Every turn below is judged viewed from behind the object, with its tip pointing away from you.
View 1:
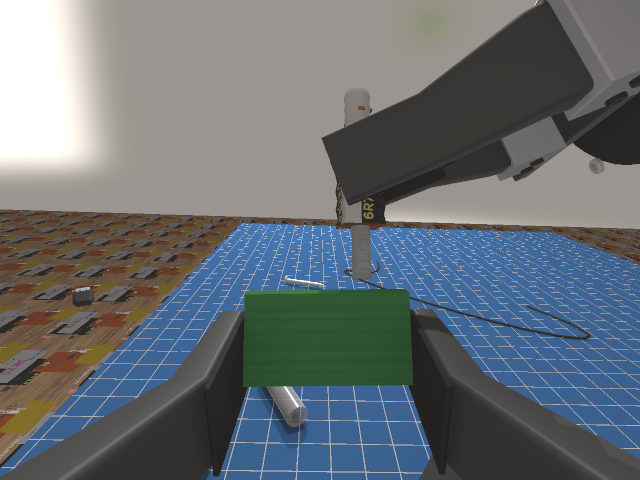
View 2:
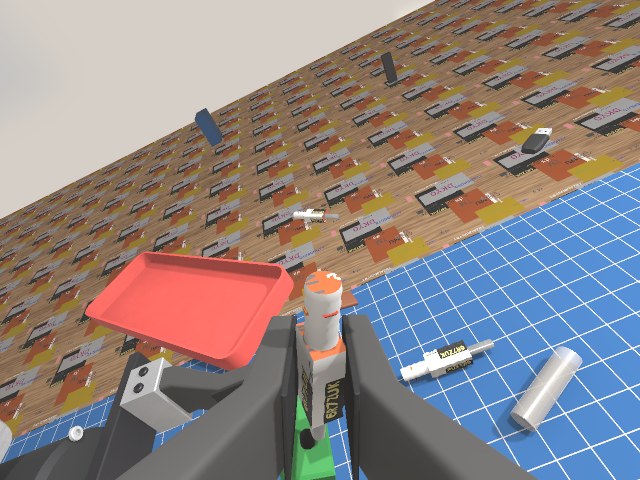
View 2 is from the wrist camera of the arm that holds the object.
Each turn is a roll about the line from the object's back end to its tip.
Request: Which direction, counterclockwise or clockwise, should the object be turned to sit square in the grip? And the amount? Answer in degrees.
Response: clockwise, 21 degrees
